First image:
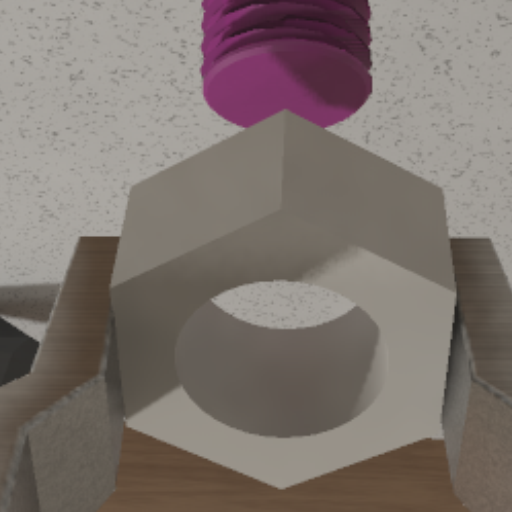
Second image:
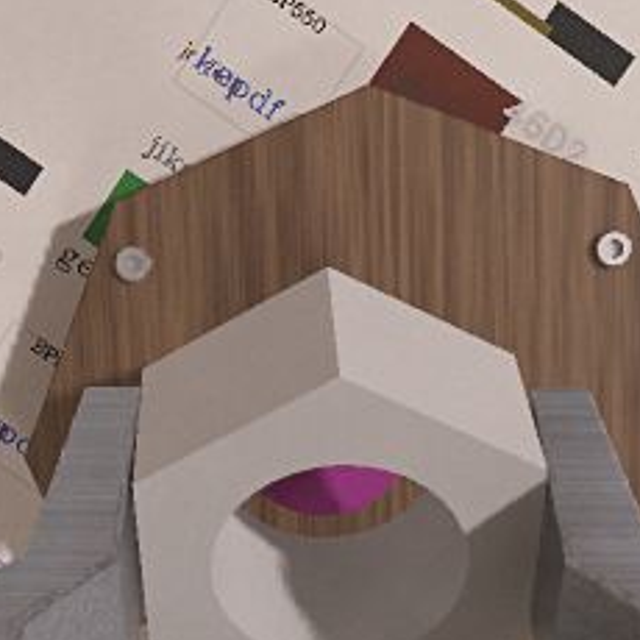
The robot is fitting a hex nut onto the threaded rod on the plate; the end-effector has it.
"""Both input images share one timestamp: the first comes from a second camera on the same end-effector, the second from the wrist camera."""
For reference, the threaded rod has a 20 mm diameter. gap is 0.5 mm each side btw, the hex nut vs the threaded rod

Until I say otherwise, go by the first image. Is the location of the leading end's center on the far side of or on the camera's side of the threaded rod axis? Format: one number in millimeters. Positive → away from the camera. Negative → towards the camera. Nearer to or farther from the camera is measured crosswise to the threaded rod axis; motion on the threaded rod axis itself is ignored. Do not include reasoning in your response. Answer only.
-0.1

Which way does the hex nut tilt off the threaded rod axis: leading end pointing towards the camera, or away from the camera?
away

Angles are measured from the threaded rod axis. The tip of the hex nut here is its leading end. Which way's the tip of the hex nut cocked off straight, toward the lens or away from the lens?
Away

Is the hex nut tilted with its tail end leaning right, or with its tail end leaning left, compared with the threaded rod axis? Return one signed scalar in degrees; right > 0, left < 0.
-1.5
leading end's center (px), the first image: [285, 256]
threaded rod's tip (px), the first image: [286, 95]
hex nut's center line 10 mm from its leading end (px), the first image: [282, 317]
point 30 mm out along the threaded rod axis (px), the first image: [287, 345]
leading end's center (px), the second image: [328, 447]
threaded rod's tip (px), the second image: [322, 425]
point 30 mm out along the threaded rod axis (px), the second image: [328, 459]
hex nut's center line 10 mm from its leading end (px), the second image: [334, 515]
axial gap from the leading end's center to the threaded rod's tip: 19.9 mm
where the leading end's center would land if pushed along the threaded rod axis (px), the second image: [324, 426]
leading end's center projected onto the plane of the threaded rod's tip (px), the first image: [284, 94]
